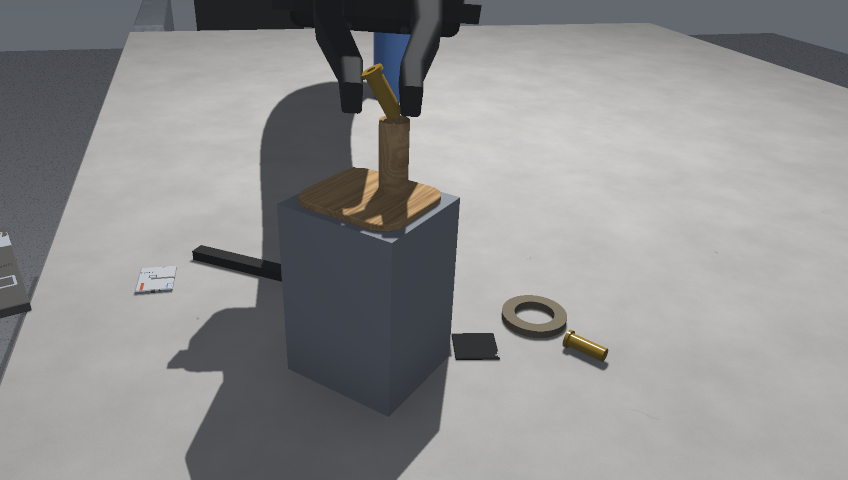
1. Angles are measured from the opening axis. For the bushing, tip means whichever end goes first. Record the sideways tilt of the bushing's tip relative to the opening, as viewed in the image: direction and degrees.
Right, 29°
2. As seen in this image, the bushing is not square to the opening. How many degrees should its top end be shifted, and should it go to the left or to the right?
29 degrees, to the right
